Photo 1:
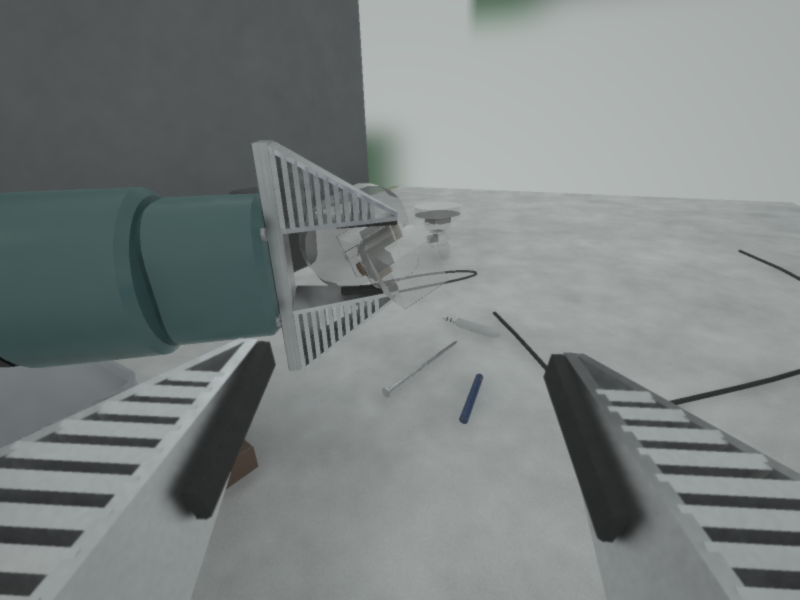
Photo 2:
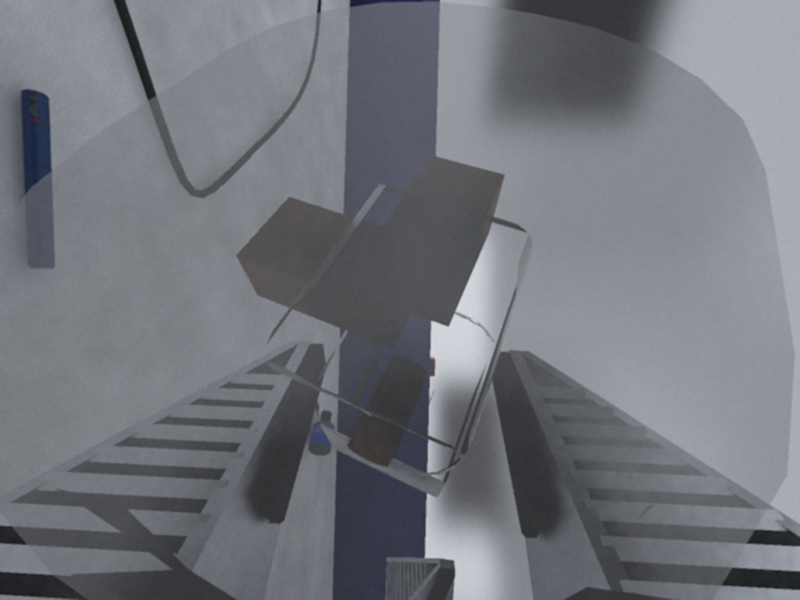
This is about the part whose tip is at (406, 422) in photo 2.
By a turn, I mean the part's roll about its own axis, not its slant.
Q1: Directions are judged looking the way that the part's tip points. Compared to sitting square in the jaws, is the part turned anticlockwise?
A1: No

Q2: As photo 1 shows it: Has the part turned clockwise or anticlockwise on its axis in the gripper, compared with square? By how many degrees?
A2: Anticlockwise, 21°

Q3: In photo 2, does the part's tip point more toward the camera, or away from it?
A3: Away

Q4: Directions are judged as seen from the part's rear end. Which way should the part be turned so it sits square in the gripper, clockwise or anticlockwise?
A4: Anticlockwise

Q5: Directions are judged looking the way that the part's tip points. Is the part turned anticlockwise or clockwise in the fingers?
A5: Clockwise
